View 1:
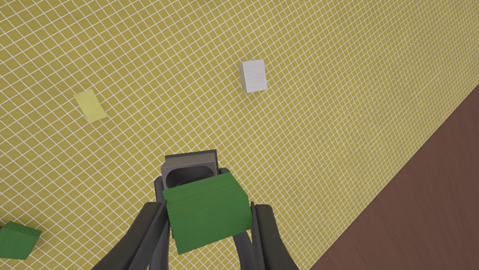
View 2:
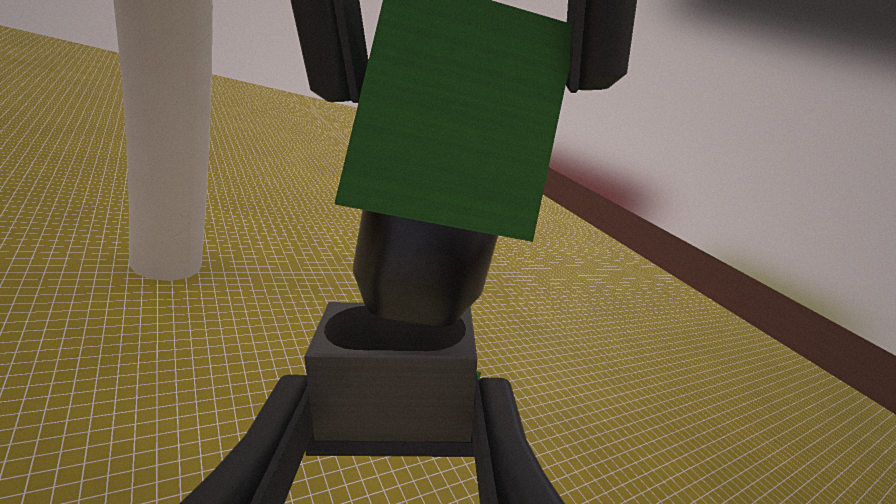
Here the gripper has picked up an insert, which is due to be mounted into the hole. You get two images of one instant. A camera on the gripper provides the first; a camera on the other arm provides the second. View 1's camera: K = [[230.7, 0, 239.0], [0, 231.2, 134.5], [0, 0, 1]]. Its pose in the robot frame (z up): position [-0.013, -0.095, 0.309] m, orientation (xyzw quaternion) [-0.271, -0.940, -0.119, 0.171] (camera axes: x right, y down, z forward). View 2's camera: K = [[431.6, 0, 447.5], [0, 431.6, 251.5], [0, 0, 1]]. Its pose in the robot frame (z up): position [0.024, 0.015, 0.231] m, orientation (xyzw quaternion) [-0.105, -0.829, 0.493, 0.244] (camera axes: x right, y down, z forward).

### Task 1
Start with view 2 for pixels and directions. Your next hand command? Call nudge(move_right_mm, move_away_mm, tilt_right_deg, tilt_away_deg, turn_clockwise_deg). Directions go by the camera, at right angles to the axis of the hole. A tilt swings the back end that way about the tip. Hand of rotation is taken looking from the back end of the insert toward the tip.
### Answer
nudge(-3.0, 2.0, -11, -4, 5)
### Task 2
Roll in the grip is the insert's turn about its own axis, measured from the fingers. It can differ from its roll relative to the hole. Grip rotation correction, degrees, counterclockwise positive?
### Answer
-14°
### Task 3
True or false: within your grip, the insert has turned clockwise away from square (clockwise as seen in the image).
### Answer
False
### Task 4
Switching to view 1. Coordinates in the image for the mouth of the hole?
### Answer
(190, 179)
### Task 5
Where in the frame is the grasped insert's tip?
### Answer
(195, 185)
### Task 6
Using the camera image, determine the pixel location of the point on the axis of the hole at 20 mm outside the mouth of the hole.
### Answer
(186, 194)
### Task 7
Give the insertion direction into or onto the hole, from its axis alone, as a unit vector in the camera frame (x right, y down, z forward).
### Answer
[-0.13, -0.16, 0.98]
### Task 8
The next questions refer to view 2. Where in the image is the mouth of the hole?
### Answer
(395, 326)
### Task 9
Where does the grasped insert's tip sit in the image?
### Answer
(411, 311)
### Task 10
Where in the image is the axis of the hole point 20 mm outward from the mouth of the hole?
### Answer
(394, 230)
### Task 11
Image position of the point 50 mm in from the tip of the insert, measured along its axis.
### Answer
(477, 16)
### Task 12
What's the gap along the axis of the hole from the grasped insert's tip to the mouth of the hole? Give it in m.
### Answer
0.0047 m
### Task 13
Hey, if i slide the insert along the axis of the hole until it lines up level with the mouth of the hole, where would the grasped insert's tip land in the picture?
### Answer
(411, 332)
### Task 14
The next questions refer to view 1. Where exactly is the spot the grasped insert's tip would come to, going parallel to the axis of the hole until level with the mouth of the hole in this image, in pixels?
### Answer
(196, 181)
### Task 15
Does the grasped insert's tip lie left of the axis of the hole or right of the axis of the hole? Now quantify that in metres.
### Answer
right, 0.0035 m
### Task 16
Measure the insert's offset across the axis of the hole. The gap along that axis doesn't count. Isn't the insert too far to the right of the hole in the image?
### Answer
Yes
